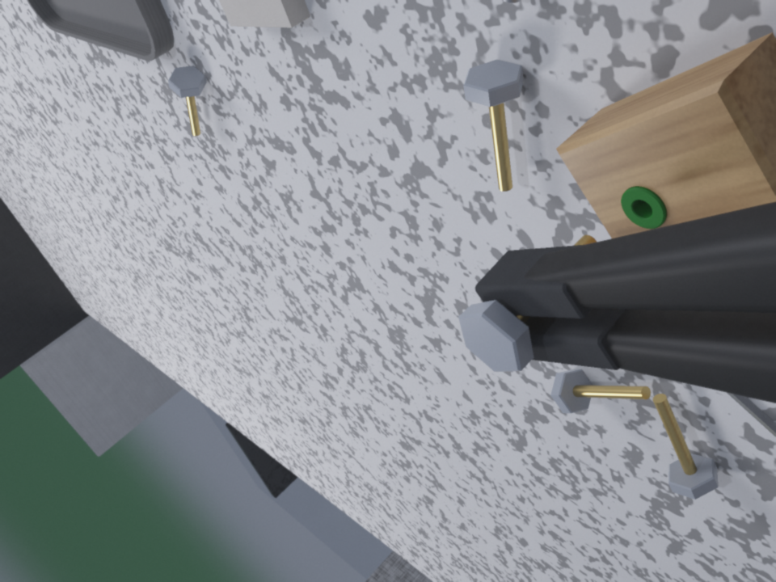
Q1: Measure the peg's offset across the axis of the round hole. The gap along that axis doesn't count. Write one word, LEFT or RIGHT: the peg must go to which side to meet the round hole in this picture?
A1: RIGHT
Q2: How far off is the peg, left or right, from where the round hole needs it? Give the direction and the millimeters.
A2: 3.3 mm left
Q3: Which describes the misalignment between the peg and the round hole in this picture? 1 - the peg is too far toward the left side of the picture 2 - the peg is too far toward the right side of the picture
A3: 1
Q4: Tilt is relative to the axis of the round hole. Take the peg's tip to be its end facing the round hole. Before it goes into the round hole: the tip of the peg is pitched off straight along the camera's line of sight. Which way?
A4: Away from the lens
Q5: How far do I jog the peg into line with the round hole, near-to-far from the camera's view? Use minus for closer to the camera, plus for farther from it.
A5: -4.8 mm
